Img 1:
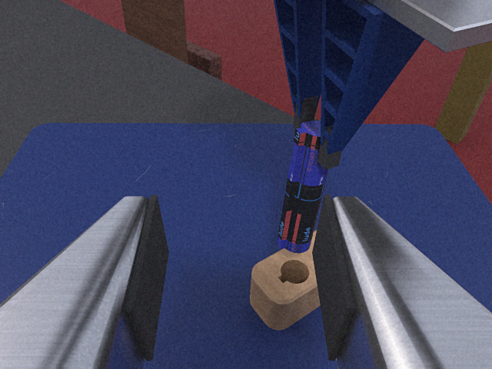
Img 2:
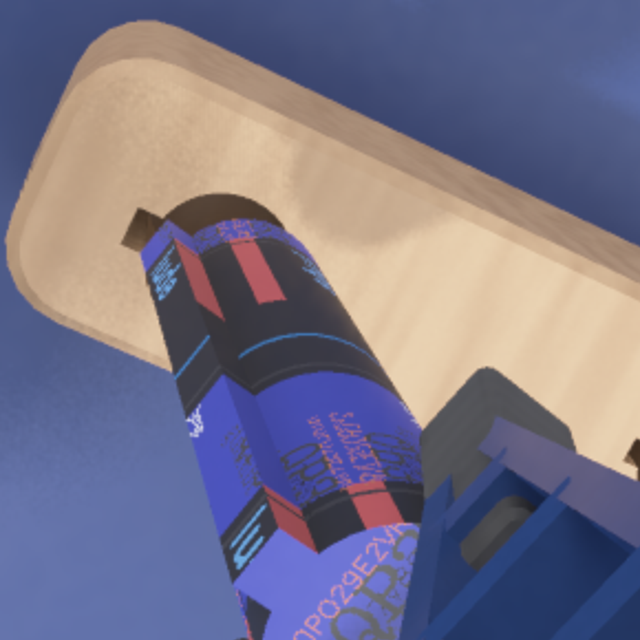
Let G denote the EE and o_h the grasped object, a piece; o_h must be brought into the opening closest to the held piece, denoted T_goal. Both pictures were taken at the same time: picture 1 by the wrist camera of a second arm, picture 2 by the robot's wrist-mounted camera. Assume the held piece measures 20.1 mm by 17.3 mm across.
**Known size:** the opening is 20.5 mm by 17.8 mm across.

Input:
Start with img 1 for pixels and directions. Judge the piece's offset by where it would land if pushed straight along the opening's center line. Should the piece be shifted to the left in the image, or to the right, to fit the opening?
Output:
It should be shifted to the right.
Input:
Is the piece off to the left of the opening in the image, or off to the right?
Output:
It's off to the left.
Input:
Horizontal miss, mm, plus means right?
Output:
-2.7 mm
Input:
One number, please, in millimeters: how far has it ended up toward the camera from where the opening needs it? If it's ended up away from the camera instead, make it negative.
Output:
-2.6 mm
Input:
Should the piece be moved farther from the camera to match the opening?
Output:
No
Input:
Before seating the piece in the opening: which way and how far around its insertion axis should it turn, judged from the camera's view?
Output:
counterclockwise 13°
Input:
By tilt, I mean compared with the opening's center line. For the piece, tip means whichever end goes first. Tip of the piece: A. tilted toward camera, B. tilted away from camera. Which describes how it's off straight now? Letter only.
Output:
A
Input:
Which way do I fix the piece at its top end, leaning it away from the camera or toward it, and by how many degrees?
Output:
Toward the camera, 6°
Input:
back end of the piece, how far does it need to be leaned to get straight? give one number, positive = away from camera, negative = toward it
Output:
-6°
